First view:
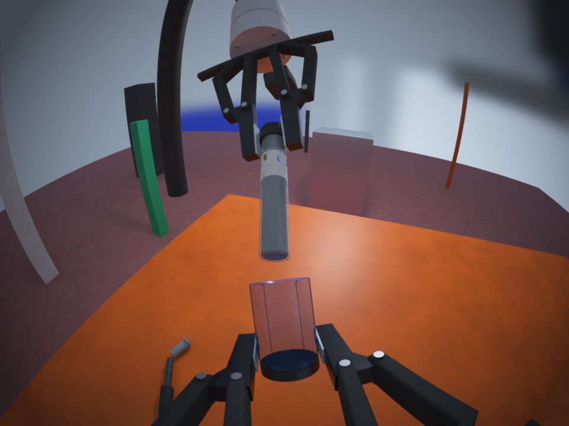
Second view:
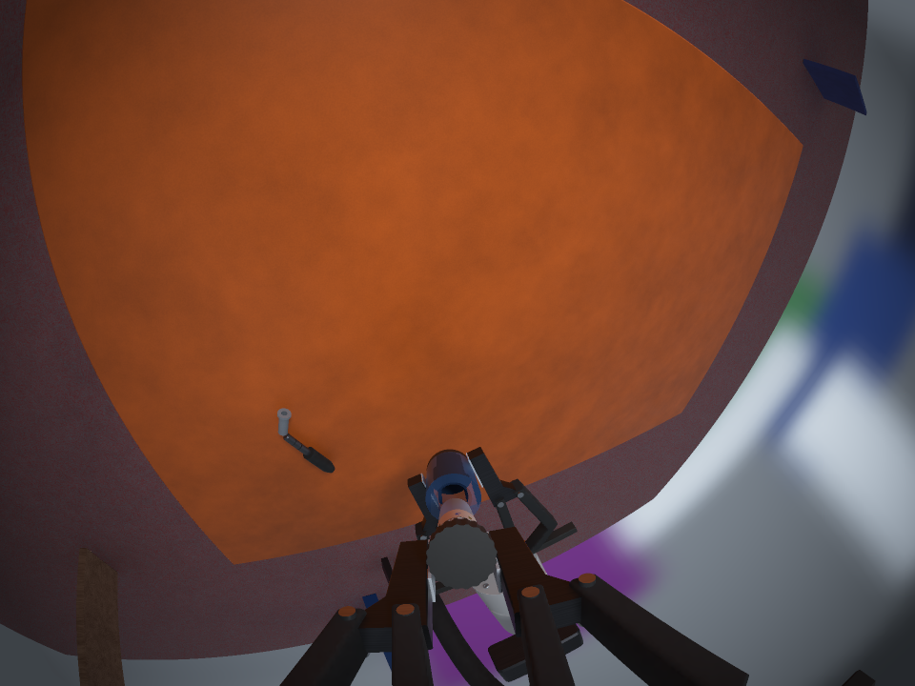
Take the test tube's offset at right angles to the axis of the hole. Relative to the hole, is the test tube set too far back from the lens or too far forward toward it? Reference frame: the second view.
Too far back from the lens, 3 mm.
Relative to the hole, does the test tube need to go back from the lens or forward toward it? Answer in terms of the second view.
Forward toward the lens, 3 mm.
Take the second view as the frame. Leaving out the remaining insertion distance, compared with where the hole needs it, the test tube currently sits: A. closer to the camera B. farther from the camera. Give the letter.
B
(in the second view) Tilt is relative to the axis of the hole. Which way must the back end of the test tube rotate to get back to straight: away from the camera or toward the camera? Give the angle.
Away from the camera, 18°
